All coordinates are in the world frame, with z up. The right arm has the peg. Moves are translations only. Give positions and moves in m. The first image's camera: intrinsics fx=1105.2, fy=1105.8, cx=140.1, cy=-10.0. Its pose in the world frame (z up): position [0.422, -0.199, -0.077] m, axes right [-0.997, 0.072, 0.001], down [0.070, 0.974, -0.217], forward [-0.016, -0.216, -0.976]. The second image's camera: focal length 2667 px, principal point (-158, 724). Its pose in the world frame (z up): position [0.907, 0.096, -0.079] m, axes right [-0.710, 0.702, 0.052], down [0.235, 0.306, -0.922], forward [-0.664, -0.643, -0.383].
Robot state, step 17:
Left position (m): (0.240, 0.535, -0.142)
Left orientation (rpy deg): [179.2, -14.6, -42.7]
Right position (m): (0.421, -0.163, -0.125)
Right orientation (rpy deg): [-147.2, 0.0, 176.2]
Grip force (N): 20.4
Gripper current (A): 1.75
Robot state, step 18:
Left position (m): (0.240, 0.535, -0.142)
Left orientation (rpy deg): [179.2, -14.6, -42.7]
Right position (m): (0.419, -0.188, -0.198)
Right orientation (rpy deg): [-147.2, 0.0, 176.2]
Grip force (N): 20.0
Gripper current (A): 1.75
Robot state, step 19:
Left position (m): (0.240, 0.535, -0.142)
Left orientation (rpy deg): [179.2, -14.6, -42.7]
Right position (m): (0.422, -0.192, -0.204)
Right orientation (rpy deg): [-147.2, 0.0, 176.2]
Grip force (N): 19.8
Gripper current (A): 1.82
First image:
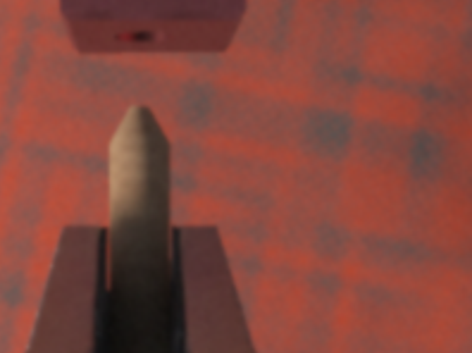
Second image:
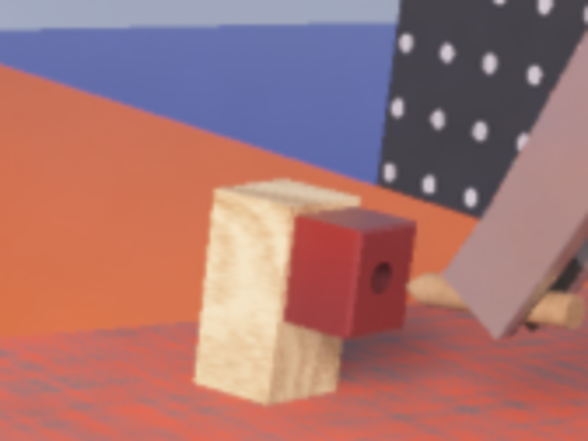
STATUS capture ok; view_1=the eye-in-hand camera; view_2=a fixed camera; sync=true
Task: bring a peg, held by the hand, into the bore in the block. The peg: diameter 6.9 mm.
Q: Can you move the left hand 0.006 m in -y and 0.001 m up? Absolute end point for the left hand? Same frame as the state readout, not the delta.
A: (0.240, 0.529, -0.141)
